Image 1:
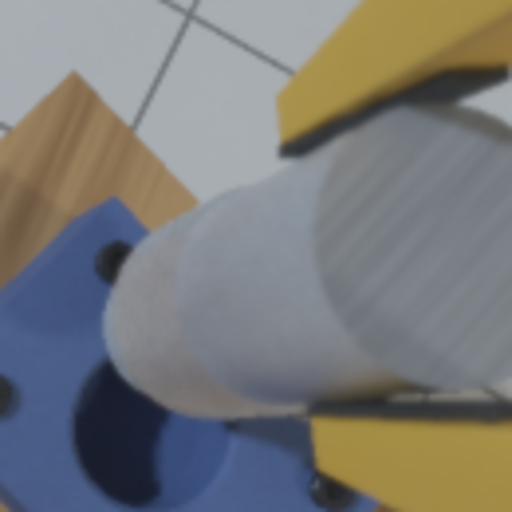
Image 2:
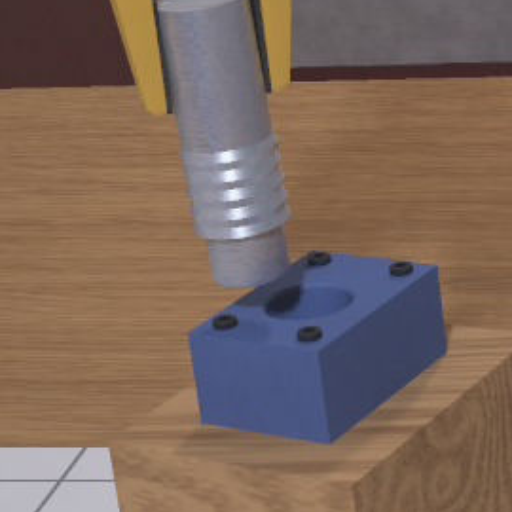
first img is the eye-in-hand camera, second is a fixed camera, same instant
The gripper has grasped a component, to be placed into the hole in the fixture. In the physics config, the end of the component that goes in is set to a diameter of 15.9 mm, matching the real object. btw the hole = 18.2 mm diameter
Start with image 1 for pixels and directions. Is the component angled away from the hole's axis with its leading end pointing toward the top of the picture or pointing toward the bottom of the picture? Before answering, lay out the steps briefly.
Leading end at (175, 327)
50 mm back along its center line: (389, 262)
If it were straight, that would be at (393, 292)
The difference has a component of 30.6 px toward the top of the picture
At about 14.35 px/mm, that's 30.6 / 14.35 = 2.1 mm
Its back end leans asin(2.1 / 50) = 2° that way, so its leading end points toward the bottom of the picture
=> down
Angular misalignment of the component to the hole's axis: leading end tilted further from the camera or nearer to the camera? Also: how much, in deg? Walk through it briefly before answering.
Leading end at (175, 327)
50 mm back along its center line: (389, 262)
If it were straight, that would be at (393, 292)
The difference has a component of 1.5 px nearer to the camera
At about 13.26 px/mm, that's 1.5 / 13.26 = 0.1 mm
Its back end leans asin(0.1 / 50) = 0° that way
=> 0°
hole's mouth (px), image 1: (155, 428)
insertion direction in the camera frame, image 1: [-0.21, 0.11, 0.97]
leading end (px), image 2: (252, 273)
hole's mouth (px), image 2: (308, 301)
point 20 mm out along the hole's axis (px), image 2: (296, 209)
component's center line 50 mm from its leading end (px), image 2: (208, 38)
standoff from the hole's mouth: 8.4 mm
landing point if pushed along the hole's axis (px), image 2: (257, 311)
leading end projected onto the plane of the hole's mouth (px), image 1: (152, 331)
